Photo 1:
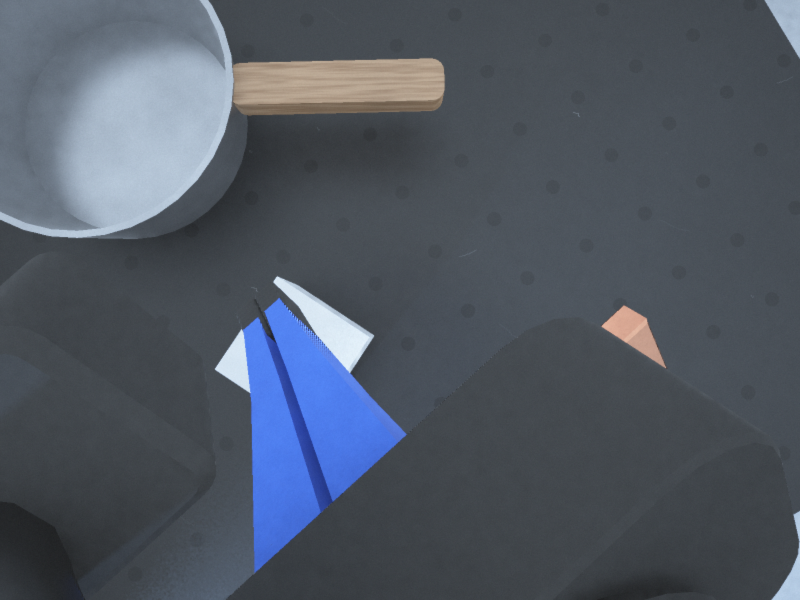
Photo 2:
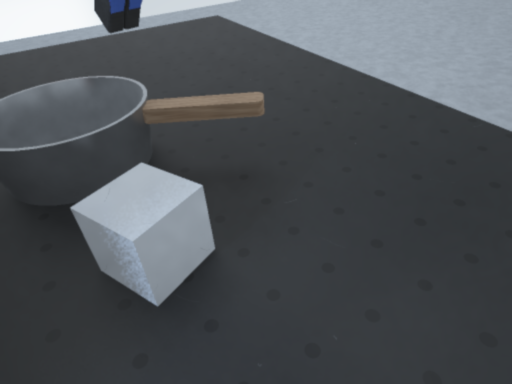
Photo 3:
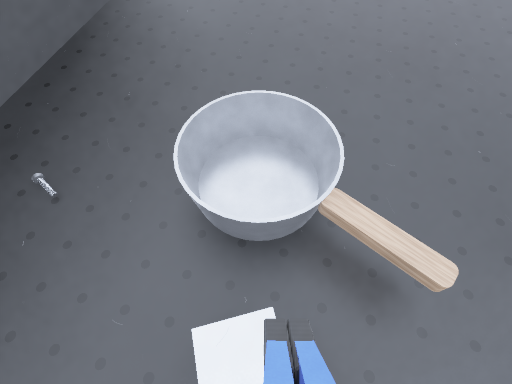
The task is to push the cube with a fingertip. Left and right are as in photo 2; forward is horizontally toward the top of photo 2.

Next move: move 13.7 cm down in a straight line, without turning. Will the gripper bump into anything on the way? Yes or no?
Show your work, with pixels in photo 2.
Path of the gripper's tip: [116, 18] to [174, 226]
Height above the table: 15.1 cm to 1.4 cm
After 9.1 cm, a finger hits the cube at [156, 186].
Answer: Yes
